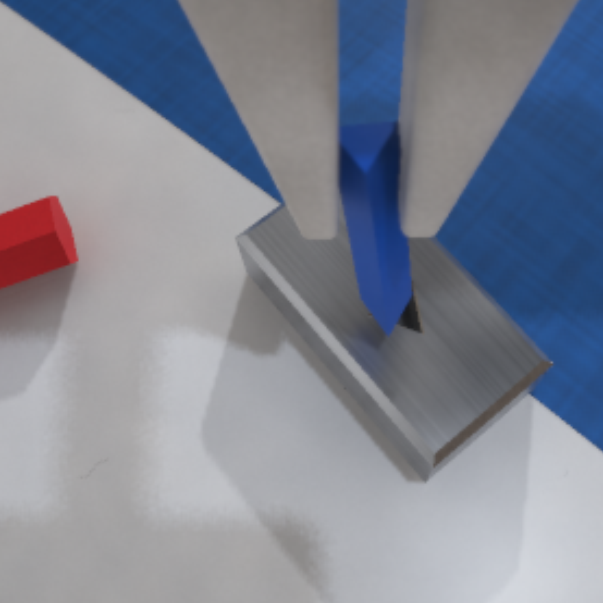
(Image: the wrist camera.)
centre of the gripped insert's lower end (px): (387, 310)
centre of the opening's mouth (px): (401, 310)
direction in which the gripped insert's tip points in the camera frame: [0.15, 0.43, 0.89]
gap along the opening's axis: 6.6 mm
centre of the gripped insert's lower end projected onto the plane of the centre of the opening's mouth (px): (385, 324)

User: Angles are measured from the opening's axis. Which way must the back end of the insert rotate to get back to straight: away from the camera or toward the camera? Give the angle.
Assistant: Toward the camera, 5.6°

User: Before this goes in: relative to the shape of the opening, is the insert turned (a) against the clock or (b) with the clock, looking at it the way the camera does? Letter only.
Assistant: b

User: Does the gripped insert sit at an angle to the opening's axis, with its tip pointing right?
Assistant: yes

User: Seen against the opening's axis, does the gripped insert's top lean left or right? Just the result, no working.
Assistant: left

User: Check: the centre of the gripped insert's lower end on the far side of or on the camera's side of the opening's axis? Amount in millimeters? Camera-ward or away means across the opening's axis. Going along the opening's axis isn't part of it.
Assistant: camera's side, 2.8 mm

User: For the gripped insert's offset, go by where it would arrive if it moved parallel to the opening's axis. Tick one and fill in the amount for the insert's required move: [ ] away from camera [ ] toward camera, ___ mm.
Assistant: Away from camera, 2.8 mm
